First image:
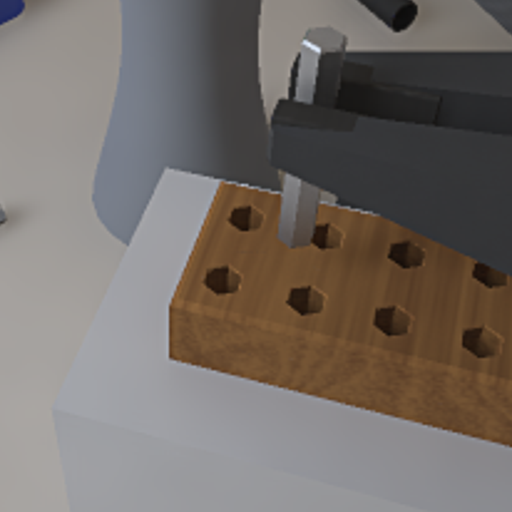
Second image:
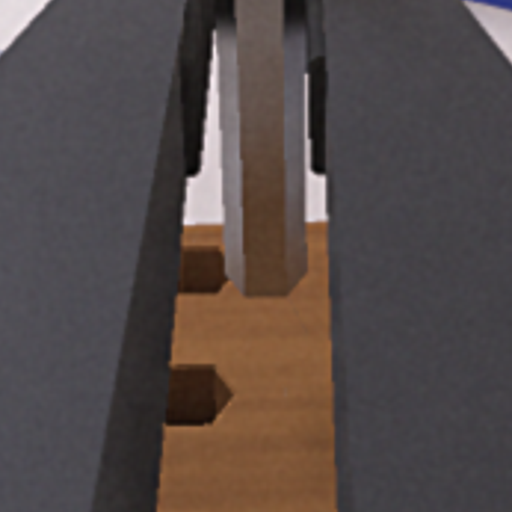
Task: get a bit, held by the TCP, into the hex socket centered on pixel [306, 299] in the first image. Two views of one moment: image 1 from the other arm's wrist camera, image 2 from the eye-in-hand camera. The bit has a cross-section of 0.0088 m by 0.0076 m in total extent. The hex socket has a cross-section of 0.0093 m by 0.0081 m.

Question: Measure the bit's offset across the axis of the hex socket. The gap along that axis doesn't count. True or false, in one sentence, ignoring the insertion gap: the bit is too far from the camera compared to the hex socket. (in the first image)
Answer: True, it is too far from the camera.

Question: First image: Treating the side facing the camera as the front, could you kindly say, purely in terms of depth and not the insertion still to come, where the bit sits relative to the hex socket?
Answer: Behind it

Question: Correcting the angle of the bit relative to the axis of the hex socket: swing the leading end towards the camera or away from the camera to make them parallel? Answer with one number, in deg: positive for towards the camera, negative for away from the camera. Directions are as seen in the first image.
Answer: 0

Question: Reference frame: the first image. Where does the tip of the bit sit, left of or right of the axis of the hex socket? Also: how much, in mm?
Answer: Left, 4.8 mm

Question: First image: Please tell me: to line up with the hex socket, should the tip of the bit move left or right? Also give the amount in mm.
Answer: Right, 4.8 mm
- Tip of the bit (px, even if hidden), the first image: (295, 236)
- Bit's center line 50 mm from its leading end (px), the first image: (322, 52)
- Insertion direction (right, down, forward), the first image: [-0.01, 0.63, 0.78]
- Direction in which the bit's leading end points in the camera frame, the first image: [-0.01, 0.63, 0.78]
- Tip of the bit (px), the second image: (266, 277)
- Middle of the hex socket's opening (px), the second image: (190, 394)
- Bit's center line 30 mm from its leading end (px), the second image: (261, 36)
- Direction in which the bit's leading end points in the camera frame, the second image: [0.00, 0.90, 0.44]
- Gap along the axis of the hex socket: 10.9 mm
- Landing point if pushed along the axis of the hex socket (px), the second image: (268, 353)
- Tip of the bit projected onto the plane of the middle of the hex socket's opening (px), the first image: (290, 268)

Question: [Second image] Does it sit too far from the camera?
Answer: Yes.

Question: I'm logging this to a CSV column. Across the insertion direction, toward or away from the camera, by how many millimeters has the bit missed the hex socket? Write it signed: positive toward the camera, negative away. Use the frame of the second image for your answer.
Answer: -5.3
